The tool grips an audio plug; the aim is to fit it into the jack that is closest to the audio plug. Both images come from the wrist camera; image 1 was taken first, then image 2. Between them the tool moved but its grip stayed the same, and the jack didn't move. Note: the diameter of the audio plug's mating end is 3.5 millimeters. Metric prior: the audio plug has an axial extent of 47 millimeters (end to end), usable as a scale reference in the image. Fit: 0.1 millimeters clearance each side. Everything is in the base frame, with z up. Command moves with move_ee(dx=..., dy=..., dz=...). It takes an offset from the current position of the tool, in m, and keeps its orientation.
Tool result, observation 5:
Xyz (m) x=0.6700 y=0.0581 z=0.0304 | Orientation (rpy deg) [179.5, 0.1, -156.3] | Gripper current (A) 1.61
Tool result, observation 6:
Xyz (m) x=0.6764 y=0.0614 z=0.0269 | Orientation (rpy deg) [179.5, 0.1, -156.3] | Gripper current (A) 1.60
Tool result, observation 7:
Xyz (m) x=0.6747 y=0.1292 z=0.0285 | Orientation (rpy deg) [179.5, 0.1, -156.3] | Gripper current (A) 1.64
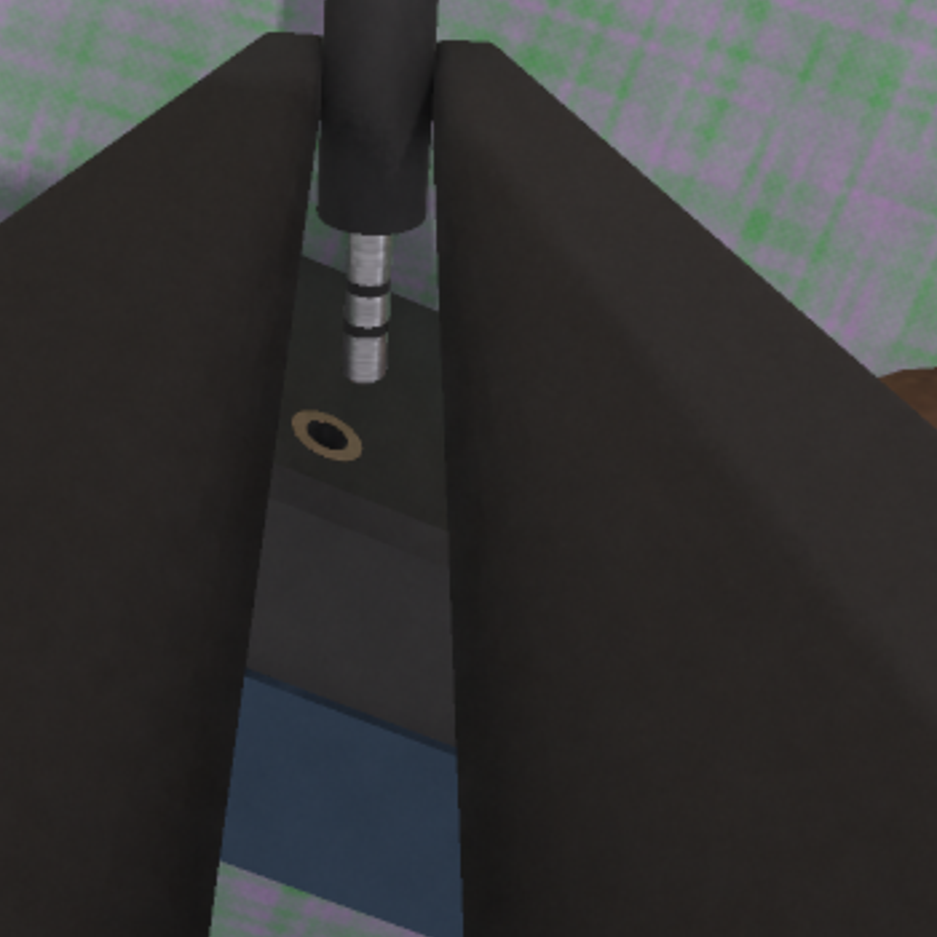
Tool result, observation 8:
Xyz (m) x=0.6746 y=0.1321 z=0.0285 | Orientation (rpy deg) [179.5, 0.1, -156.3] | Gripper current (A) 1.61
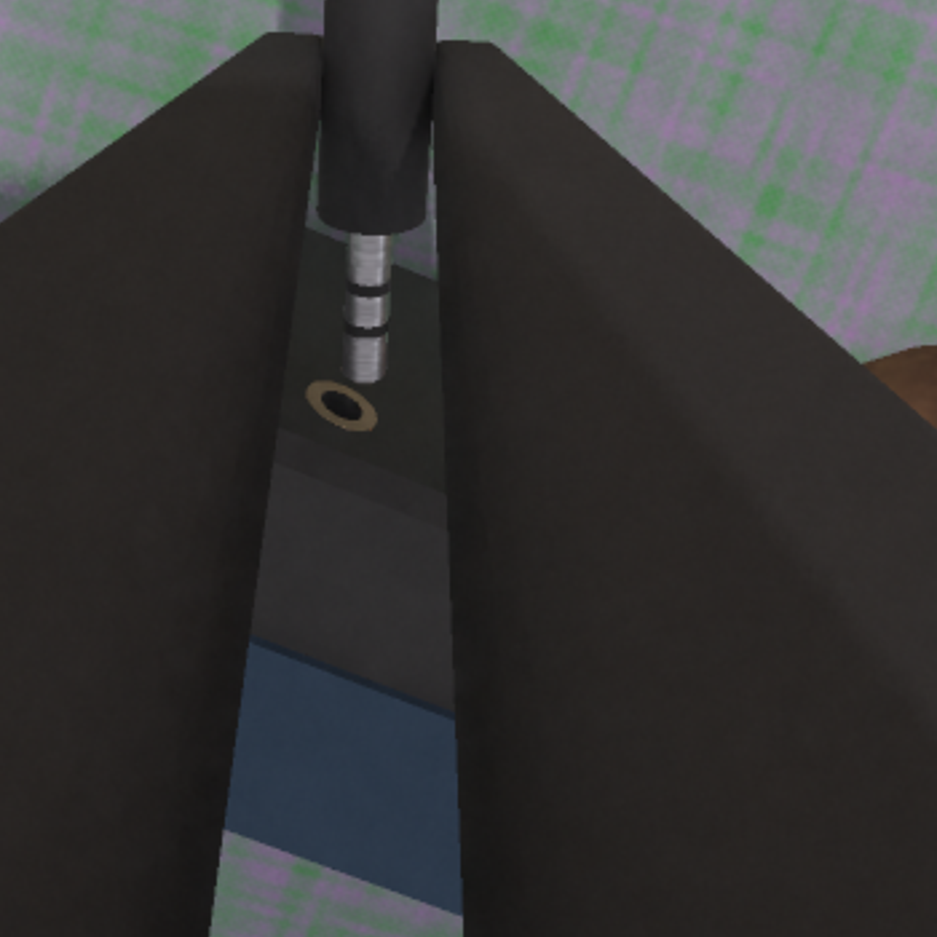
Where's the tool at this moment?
x=0.6746 y=0.1321 z=0.0285
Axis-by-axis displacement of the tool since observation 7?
x=-0.0001 y=0.0029 z=0.0000
